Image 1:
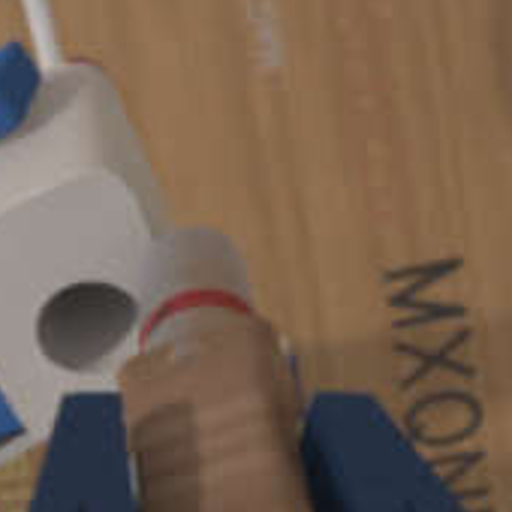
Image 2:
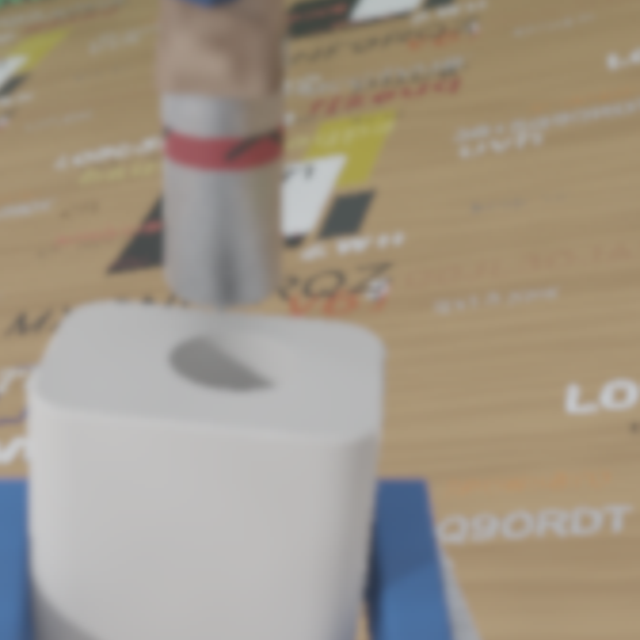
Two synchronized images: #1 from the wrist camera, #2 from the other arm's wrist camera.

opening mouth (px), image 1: [89, 329]
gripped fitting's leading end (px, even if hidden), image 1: [190, 274]
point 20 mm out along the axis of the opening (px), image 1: [101, 444]
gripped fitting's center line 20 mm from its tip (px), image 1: [206, 384]
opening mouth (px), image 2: [234, 360]
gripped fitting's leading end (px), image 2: [224, 282]
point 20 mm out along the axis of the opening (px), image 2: [247, 138]
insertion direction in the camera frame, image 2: [-0.04, 0.87, 0.48]
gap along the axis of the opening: 2 mm
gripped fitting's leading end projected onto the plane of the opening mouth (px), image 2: [223, 302]
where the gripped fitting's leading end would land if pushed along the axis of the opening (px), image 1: [187, 265]

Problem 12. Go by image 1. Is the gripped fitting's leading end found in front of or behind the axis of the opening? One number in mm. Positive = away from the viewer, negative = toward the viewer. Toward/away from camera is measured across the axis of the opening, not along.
-5

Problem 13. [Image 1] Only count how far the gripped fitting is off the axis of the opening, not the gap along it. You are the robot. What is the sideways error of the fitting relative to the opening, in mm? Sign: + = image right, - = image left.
+11 mm

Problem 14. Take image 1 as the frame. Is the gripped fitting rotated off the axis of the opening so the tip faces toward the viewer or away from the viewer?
away

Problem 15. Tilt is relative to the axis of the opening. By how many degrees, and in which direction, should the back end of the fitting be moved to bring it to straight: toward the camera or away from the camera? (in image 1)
2°, away from the camera

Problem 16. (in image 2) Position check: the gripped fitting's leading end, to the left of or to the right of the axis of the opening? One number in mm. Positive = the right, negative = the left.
-1

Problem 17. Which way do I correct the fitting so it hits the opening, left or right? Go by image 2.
right
